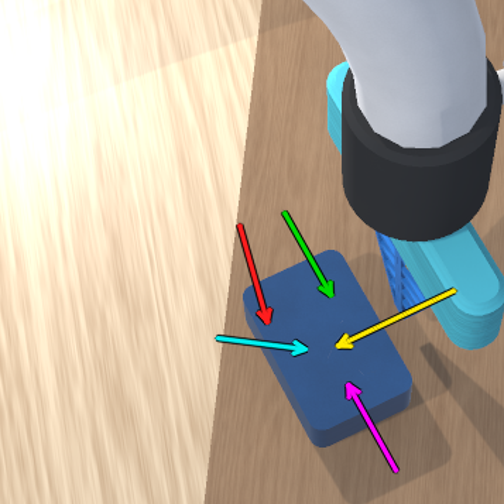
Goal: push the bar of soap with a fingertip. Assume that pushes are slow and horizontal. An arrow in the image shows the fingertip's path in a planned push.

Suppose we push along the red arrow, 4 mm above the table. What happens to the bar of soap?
It slides, and turns counterclockwise by about 15° (seen from above).

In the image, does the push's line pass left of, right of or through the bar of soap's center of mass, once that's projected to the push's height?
Left of it

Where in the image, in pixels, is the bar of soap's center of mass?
[326, 347]

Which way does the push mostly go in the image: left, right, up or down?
down
